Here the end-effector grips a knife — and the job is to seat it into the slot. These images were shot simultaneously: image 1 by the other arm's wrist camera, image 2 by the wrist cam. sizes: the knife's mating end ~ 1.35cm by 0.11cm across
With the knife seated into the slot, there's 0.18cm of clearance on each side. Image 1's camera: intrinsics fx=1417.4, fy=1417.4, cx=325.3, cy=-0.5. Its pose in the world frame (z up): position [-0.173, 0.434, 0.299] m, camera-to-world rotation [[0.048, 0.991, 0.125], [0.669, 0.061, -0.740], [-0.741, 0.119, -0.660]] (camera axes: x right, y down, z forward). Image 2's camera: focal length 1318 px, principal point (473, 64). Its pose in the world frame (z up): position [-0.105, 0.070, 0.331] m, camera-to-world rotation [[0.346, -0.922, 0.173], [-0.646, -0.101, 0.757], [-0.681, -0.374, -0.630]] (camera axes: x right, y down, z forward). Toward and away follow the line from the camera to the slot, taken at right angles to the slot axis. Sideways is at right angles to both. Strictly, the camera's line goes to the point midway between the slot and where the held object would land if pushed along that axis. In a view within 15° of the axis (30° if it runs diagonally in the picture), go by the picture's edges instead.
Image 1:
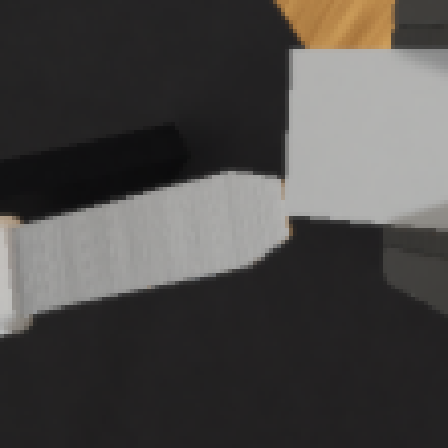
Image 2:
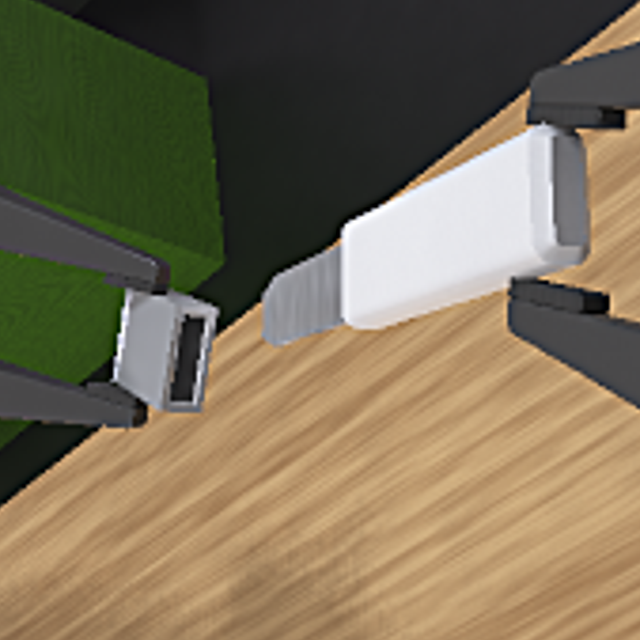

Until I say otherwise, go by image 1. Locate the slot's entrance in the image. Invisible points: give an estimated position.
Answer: (308, 131)

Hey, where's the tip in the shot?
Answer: (286, 207)

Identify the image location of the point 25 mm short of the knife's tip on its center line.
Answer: (145, 241)

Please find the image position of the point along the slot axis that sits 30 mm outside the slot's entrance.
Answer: (138, 122)

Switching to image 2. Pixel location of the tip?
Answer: (263, 316)

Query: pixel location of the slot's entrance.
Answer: (189, 359)

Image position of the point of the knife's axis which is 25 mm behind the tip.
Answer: (308, 298)

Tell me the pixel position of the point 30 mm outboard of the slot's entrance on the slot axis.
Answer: (243, 387)

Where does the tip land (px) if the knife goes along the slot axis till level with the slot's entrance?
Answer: (244, 309)

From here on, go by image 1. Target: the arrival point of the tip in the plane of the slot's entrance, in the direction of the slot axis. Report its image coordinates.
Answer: (349, 213)

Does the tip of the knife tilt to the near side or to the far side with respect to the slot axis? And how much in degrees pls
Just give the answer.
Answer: Far side, 4°

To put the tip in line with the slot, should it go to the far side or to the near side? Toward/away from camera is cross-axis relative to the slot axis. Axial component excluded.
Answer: Near side

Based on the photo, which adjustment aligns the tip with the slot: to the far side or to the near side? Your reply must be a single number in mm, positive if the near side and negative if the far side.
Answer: +10.4

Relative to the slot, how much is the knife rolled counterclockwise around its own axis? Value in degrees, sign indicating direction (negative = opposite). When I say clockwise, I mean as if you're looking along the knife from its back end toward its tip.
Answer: +2

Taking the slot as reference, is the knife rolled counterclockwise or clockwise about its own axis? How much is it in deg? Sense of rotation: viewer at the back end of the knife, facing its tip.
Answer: Counterclockwise, 2°

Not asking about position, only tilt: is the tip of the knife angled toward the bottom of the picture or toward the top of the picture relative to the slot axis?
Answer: Up

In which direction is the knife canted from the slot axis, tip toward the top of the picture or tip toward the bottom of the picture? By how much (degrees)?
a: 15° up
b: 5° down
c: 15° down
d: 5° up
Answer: a

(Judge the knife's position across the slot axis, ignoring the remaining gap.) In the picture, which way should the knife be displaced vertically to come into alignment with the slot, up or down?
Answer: Up

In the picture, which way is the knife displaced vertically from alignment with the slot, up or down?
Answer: Down
